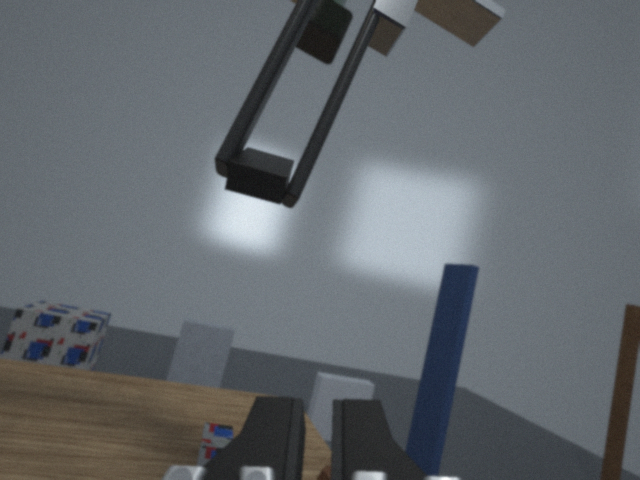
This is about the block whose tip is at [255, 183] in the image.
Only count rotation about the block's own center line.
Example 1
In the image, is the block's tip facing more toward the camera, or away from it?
toward
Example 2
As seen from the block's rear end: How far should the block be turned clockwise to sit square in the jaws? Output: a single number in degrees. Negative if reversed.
-11
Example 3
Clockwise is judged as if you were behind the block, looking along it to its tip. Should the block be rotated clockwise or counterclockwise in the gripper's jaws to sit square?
counterclockwise
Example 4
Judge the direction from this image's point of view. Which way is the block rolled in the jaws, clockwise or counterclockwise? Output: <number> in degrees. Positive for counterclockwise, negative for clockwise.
11
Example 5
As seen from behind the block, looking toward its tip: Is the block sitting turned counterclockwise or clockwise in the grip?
clockwise
